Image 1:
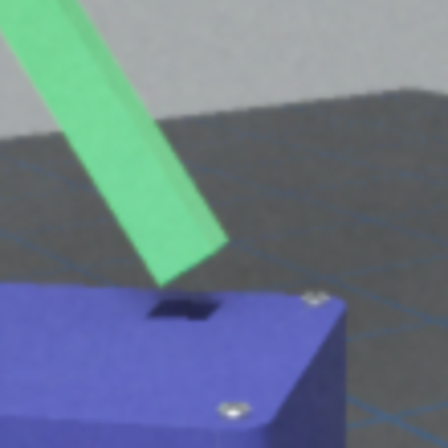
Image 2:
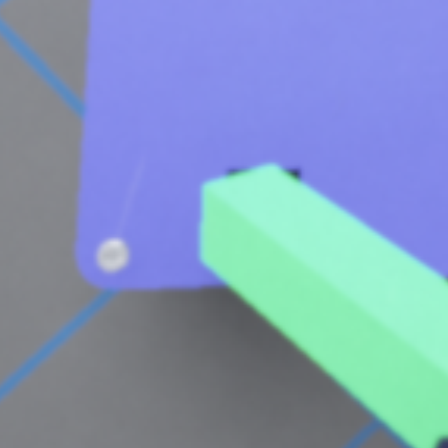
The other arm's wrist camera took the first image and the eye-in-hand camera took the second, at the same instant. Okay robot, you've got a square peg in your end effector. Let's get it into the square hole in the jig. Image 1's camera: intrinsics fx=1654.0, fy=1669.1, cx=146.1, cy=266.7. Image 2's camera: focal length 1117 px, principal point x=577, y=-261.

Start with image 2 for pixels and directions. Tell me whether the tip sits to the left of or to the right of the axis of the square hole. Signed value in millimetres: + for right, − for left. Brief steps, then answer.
Tip at x=236, y=210, square hole at x=262, y=205
Gap along the axis ≈ 8.9 mm
Pushed straight in, it lands at x=242, y=188
Its miss has a component of 22.8 px left
Scale that way ≈ 6.42 px/mm
Offset = 22.8 / 6.42 = 3.6 mm
=> -3.6
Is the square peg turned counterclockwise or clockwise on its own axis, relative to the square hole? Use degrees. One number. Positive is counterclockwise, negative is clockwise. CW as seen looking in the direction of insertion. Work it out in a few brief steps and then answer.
Across its tip, its midline runs from x=204, y=220 to x=267, y=200
Matched to the square hole, that would run from x=204, y=218 to x=267, y=202
So it's rolled about 3° counterclockwise
=> 3
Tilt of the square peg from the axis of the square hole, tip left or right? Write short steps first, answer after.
Tip at x=236, y=210
50 mm back along its center line: x=432, y=360
If it were straight, that would be at x=185, y=393
The difference has a component of 238.6 px right
At about 8.94 px/mm, that's 238.6 / 8.94 = 26.7 mm
Its back end leans asin(26.7 / 50) = 32° that way, so its tip points left
=> Left
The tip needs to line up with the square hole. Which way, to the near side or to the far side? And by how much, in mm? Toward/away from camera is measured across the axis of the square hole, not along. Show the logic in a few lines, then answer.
Image 2: tip at x=236, y=210, square hole at x=262, y=205
Image 1: tip at x=195, y=264, square hole at x=184, y=309
Let g be the gap along the axis, d the offset away from image 2's camera, and s the offset to the right in image 2
s ≈ -3.6 mm
In image 2 it looks 1.1 mm out along the axis: 0.36 g + 0.93 d + 0.02 s = 1.1
In image 1 it looks 7.6 mm out along the axis: 0.96 g + 0.24 d + 0.12 s = 7.6
Solving: g = 8.9 mm, d = -2.2 mm
=> 2.2 mm to the far side
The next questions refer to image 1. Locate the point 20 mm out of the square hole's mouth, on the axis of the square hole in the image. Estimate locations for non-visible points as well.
x=180, y=197
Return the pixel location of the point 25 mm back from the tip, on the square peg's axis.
x=117, y=140
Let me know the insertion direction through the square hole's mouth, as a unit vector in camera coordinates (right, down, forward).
[0.04, 0.97, 0.25]
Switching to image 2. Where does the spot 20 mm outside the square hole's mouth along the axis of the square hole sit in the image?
x=249, y=260
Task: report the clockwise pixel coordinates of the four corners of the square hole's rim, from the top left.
x=226, y=169, x=300, y=168, x=297, y=240, x=222, y=242
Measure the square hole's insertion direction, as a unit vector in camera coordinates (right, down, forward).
[-0.19, 0.02, 0.98]
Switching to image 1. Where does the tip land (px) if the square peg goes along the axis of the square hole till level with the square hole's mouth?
x=197, y=315
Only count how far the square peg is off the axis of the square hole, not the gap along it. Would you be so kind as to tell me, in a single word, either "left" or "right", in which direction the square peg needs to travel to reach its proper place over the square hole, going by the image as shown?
left
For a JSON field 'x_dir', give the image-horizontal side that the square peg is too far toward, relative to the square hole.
right
